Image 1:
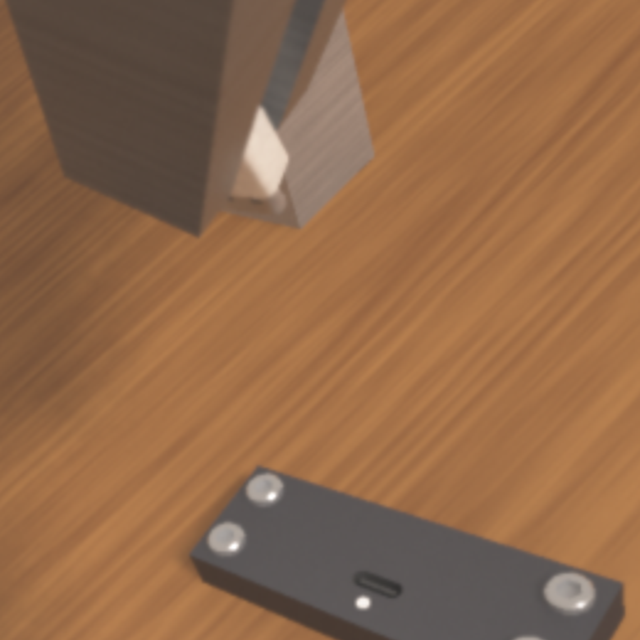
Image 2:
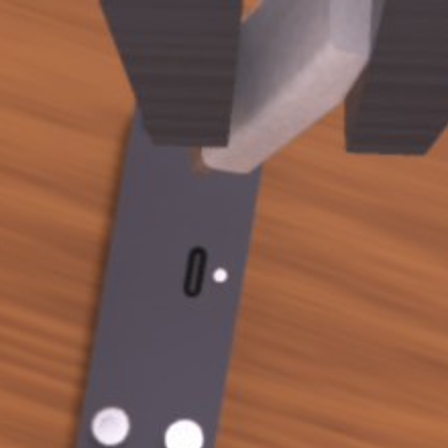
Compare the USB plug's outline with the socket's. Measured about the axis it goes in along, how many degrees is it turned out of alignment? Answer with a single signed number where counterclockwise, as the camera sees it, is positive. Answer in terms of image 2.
+6 degrees

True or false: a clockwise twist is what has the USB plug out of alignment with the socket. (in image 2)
False

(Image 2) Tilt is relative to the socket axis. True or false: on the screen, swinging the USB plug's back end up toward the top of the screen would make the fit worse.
True

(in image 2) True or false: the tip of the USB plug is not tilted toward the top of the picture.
True

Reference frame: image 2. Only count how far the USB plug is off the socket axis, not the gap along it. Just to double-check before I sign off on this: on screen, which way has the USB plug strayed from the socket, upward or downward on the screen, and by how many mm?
Downward, 1 mm

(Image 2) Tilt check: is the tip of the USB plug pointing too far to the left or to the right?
left

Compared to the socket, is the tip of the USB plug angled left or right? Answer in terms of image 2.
Left.

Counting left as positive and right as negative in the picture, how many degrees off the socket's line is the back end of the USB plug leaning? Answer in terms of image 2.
-22°
